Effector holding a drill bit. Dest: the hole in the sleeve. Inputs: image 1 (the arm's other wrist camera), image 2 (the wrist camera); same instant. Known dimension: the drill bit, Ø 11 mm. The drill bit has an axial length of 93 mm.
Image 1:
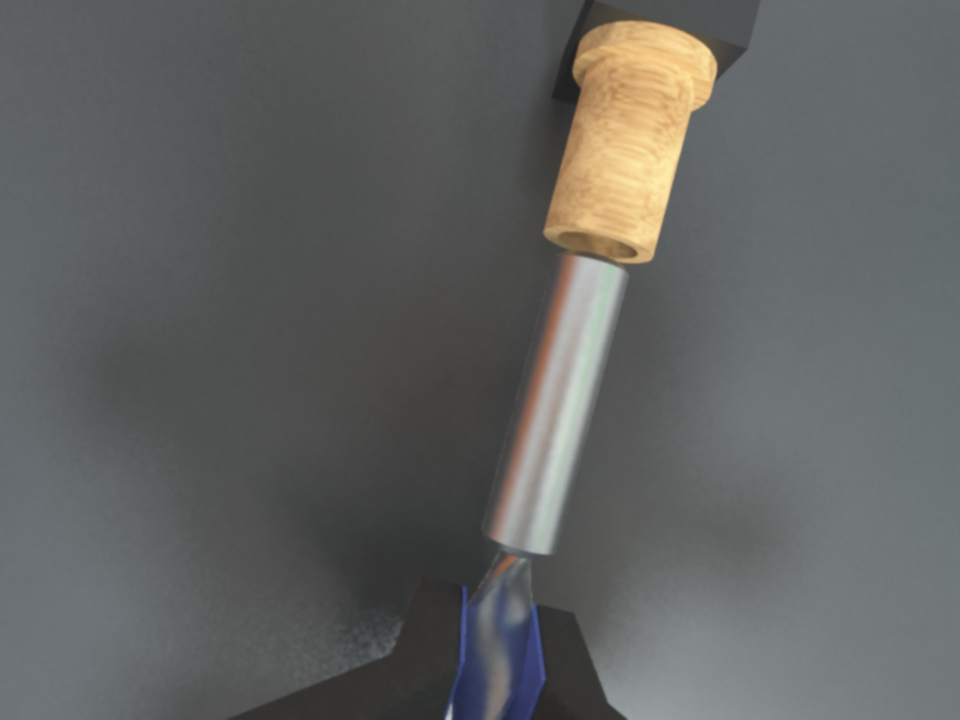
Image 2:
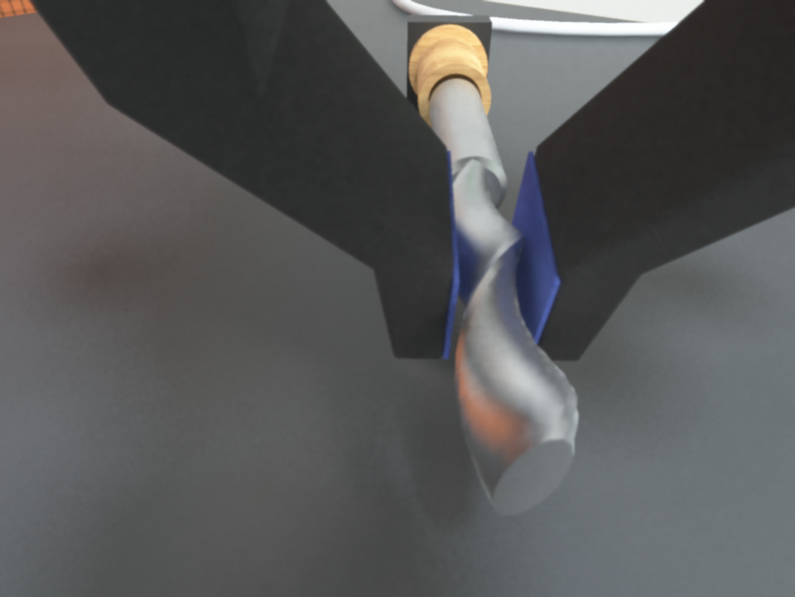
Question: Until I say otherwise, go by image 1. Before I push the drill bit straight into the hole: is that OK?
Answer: Yes. It's lined up and straight, so slide it straight in.
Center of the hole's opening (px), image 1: (597, 245)
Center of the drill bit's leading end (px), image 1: (592, 260)
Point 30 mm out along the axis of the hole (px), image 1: (543, 449)
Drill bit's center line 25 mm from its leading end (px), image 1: (547, 430)
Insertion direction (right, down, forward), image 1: [0.26, -0.97, 0.03]
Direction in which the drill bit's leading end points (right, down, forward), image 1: [0.26, -0.97, 0.03]
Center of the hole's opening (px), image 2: (454, 101)
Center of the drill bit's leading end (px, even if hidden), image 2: (454, 103)
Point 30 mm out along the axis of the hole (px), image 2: (466, 156)
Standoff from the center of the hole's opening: 2 mm
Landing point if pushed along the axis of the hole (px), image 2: (454, 100)
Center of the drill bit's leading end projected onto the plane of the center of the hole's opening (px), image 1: (596, 244)
